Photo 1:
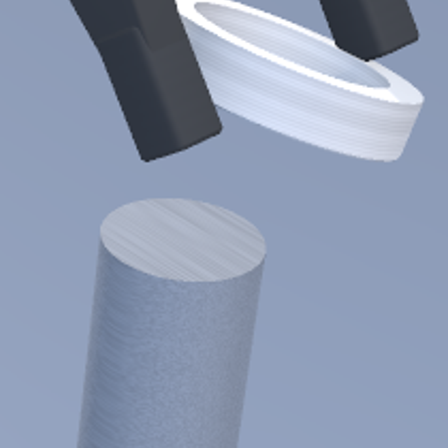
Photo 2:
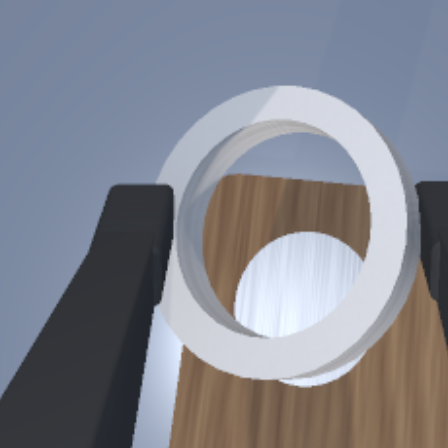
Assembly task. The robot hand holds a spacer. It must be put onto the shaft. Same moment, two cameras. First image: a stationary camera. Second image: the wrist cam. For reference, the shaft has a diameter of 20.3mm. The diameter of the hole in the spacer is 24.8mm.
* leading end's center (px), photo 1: [268, 103]
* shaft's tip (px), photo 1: [183, 239]
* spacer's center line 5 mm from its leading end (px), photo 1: [284, 63]
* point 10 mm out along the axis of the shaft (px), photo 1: [192, 166]
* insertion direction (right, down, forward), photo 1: [-0.12, 0.81, 0.57]
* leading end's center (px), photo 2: [292, 231]
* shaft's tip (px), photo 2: [306, 306]
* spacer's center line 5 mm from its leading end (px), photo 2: [277, 226]
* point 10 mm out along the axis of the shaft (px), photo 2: [308, 304]
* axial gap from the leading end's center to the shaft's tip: 21.1 mm
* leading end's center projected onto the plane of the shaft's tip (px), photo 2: [290, 246]
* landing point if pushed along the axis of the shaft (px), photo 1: [246, 259]

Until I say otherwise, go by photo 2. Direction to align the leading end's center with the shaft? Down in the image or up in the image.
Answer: down

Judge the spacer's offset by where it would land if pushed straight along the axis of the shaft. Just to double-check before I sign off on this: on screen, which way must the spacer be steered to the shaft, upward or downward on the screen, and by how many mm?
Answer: Downward, 8.1 mm

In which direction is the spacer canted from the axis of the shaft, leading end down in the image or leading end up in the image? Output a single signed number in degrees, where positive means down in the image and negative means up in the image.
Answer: 2

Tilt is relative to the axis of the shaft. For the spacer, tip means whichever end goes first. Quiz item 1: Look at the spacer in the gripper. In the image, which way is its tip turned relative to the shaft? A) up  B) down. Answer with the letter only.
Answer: B

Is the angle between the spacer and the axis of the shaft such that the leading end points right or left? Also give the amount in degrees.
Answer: right, 21°

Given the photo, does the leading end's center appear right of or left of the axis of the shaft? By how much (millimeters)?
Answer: left, 2.4 mm

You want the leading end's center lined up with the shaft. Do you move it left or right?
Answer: right

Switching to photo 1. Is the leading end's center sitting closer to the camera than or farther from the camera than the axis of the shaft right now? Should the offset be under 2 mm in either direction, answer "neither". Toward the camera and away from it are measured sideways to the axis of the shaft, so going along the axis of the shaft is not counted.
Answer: closer

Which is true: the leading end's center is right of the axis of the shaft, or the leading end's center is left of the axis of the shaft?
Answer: right

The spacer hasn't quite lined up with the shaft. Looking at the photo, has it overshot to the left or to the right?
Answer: It has overshot to the right.
